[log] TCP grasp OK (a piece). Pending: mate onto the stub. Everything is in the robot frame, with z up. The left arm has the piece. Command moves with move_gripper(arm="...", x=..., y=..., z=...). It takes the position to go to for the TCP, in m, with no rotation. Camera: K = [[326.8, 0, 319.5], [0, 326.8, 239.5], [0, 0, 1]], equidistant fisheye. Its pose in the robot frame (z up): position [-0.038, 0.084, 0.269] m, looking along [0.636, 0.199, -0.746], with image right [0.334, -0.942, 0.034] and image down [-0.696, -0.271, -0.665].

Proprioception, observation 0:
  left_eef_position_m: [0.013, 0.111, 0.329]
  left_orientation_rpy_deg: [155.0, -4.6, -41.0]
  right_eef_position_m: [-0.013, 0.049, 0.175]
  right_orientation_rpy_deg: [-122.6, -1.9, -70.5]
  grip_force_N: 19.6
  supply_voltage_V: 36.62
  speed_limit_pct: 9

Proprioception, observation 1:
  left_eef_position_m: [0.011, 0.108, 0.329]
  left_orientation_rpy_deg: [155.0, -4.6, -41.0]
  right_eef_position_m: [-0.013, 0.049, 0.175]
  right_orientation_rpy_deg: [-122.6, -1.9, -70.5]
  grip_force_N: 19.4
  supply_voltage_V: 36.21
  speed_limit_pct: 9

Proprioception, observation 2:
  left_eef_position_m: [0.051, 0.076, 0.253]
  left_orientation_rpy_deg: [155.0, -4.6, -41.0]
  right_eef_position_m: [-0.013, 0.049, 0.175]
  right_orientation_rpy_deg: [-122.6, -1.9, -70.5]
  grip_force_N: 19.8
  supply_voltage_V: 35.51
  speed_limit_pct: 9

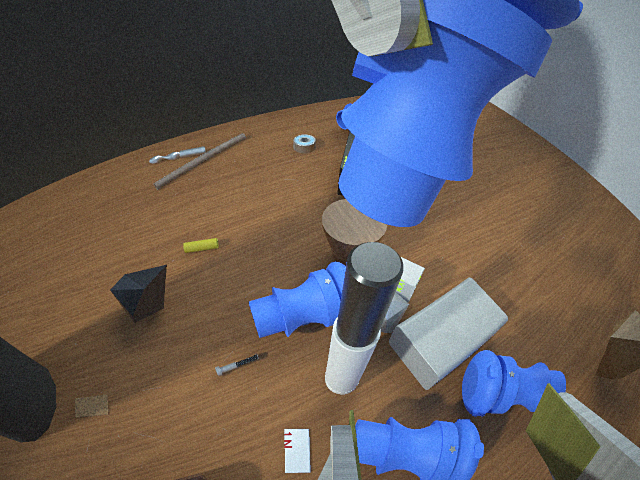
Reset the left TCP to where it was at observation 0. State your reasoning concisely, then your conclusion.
Now at [0.051, 0.076, 0.253]
Move by [-0.038, 0.035, 0.076]
x: 0.051 - 0.038 = 0.013
y: 0.076 + 0.035 = 0.111
z: 0.253 + 0.076 = 0.329
Answer: move_gripper(arm="left", x=0.013, y=0.111, z=0.329)
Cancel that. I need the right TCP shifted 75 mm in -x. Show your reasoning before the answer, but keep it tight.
Now at [-0.013, 0.049, 0.175]
Move by [-0.075, 0.000, 0.000]
x: -0.013 - 0.075 = -0.088
y: 0.049 + 0.000 = 0.049
z: 0.175 + 0.000 = 0.175
Answer: move_gripper(arm="right", x=-0.088, y=0.049, z=0.175)
